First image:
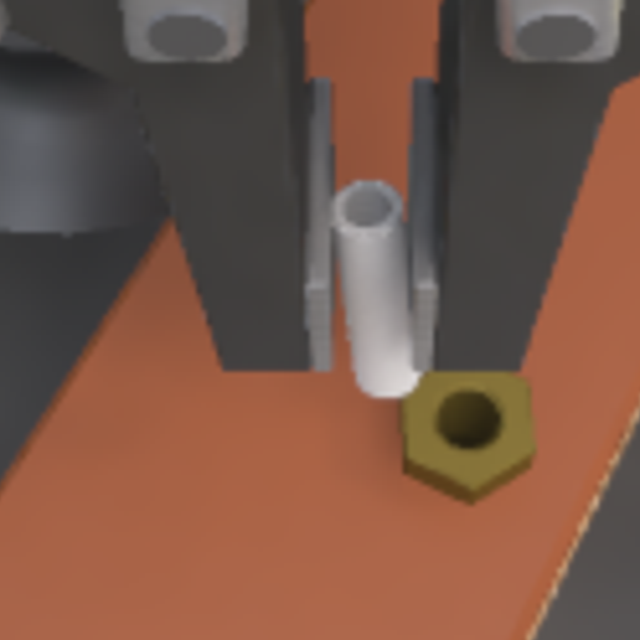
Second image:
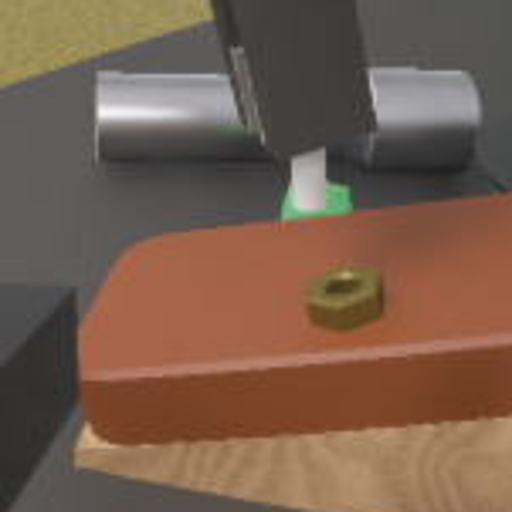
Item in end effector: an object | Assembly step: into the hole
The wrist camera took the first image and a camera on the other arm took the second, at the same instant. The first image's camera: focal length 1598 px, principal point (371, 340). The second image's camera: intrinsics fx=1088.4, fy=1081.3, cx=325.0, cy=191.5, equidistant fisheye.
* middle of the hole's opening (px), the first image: (468, 416)
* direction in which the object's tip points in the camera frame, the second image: [0.05, 0.95, 0.31]
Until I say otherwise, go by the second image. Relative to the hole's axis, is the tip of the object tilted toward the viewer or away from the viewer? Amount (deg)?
toward, 7°
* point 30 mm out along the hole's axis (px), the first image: (486, 298)
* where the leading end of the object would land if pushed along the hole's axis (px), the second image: (325, 266)
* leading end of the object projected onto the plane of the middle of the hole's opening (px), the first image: (386, 420)
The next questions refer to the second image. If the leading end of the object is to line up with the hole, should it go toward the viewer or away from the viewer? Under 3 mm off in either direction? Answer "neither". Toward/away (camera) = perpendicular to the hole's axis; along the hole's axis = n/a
toward
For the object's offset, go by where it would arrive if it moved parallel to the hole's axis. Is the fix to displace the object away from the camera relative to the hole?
No
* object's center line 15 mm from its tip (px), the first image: (376, 281)
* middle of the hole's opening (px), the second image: (342, 284)
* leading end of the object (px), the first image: (387, 370)
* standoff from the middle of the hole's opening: 14.1 mm
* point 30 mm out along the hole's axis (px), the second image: (311, 146)
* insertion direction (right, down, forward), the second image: [0.20, 0.88, 0.43]
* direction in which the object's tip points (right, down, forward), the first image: [0.08, 0.56, 0.82]
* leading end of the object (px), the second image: (310, 205)
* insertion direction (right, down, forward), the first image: [0.00, 0.40, 0.92]
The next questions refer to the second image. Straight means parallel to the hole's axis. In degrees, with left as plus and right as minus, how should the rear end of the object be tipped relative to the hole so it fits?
+9°
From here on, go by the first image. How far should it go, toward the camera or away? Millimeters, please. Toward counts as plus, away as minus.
-1.3 mm
